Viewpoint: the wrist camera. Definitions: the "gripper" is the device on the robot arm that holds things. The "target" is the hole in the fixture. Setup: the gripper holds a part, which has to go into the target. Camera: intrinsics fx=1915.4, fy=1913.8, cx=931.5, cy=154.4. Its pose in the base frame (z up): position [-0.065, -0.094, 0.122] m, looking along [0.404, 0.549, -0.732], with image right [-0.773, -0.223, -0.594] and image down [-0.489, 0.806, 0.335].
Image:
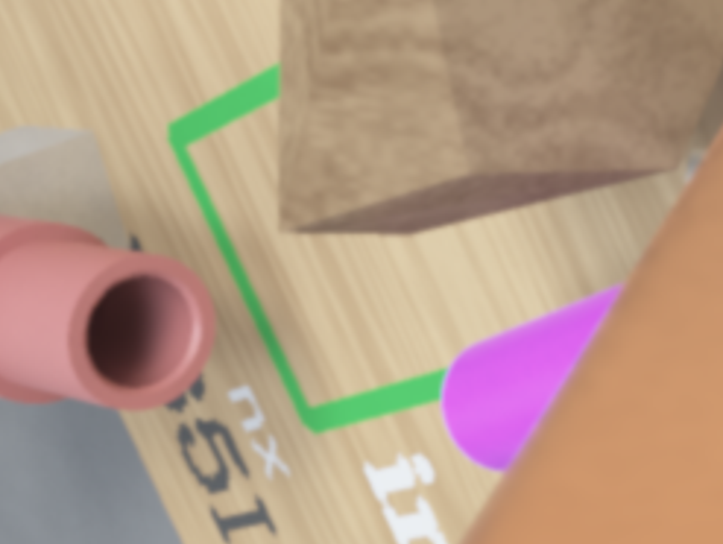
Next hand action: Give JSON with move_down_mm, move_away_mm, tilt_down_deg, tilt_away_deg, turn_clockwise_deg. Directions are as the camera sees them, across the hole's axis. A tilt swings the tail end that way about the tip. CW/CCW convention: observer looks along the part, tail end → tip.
{"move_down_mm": -0.1, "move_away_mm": 0.0, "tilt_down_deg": 17, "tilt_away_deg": 11, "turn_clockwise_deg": 0}
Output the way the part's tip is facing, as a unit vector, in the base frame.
[0.67, 0.75, 0.00]
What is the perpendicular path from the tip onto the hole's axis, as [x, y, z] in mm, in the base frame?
[0.0, 0.0, 0.0]
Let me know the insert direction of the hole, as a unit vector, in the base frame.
[0.88, 0.47, 0.00]
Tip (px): (502, 404)
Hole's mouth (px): (143, 332)
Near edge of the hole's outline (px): (91, 322)
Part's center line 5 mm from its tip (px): (531, 393)
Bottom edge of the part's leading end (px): (496, 470)
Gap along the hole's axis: 62 mm
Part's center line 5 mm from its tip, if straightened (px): (538, 411)
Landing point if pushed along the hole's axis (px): (143, 333)
